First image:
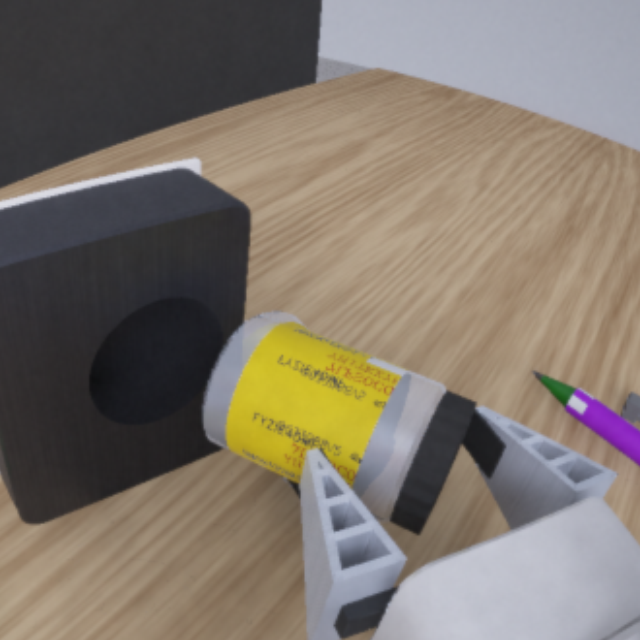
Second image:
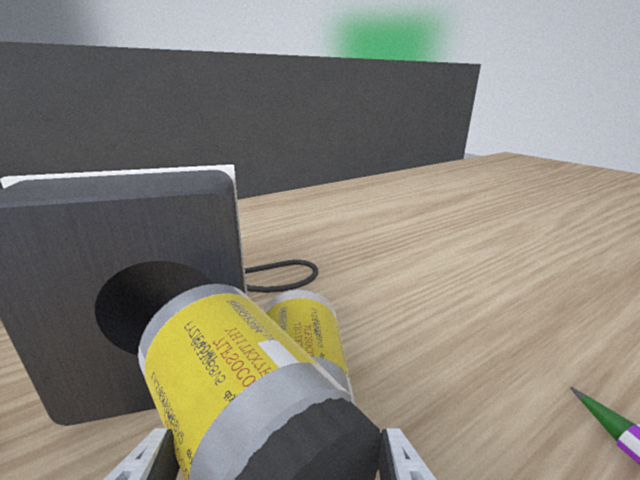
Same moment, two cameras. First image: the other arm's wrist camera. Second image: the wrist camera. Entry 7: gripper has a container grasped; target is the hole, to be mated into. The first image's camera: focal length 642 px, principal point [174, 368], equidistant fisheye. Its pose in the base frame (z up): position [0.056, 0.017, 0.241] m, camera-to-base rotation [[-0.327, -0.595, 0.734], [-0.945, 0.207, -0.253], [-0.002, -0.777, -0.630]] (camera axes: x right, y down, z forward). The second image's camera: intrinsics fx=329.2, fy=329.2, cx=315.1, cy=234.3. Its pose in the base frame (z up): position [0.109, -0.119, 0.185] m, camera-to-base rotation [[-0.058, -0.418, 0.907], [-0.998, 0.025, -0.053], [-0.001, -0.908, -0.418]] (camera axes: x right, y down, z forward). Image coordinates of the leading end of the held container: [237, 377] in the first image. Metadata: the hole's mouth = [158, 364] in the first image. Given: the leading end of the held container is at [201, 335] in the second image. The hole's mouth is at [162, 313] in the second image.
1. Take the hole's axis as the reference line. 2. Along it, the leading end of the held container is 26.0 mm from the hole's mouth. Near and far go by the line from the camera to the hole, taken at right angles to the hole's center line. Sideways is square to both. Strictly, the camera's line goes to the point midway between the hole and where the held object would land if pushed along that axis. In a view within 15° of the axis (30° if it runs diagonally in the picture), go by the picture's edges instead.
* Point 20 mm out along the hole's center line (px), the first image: [182, 391]
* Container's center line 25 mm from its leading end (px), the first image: [292, 401]
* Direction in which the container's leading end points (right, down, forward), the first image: [-0.81, -0.36, 0.46]
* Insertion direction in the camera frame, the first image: [-0.49, -0.55, 0.68]
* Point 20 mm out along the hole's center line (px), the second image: [155, 338]
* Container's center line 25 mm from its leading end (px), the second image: [223, 366]
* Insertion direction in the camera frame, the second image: [-0.24, -0.41, 0.88]
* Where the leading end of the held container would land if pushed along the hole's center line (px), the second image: [204, 303]
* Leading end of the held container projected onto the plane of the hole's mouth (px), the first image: [204, 344]

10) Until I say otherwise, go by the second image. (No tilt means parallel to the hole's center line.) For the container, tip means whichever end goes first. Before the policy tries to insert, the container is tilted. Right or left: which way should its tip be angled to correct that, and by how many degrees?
Right, 23 degrees

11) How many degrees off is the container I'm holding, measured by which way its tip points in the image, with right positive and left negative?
-23°

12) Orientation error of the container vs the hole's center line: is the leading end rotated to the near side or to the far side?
Far side

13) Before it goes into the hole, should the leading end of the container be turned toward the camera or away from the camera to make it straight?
toward

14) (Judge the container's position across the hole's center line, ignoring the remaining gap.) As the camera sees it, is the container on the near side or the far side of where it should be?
the near side

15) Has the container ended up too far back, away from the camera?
No

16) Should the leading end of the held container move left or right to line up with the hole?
Left

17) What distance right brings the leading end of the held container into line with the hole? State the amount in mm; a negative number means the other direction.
-20.3

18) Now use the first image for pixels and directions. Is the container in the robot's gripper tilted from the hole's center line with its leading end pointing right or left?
Left

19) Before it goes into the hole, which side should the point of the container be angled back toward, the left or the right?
It should be angled back toward the right.
